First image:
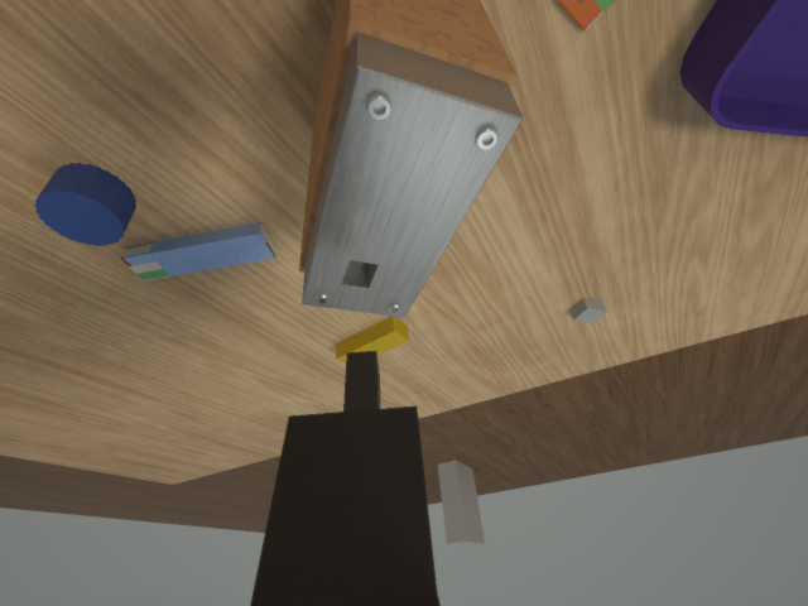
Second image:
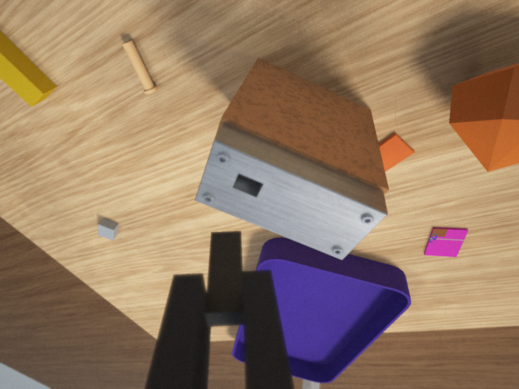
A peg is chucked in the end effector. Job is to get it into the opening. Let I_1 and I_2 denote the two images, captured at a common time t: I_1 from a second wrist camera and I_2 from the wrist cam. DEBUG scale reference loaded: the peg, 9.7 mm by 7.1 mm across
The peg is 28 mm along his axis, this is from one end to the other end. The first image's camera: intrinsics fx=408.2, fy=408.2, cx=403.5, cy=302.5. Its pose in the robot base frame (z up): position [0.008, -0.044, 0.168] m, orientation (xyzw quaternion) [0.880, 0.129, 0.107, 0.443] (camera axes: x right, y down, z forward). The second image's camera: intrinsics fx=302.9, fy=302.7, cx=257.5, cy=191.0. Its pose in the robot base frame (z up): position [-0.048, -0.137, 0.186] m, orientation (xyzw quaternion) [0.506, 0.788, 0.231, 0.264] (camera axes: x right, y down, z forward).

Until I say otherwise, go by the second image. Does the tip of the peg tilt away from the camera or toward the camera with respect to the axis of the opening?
away
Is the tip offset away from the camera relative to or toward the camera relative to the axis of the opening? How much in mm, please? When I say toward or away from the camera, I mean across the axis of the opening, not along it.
away, 0.8 mm
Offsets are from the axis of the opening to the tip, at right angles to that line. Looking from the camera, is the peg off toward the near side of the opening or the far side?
Far side
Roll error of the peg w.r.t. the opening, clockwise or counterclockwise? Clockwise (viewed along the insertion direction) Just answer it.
counterclockwise
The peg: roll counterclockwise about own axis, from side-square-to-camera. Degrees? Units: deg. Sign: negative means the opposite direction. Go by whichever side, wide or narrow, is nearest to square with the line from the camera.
+4
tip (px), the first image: (363, 365)
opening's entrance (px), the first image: (359, 274)
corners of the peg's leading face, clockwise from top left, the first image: (346, 352), (376, 350), (380, 377), (351, 379)
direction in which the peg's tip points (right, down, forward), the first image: [-0.06, -0.64, 0.77]
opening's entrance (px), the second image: (247, 185)
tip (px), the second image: (226, 238)
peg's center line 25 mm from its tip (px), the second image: (225, 309)
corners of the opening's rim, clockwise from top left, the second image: (238, 173), (263, 183), (256, 197), (232, 187)
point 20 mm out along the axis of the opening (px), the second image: (235, 221)
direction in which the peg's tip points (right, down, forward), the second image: [-0.06, -0.64, 0.77]
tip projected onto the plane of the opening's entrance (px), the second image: (245, 186)
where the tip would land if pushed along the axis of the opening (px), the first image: (362, 277)
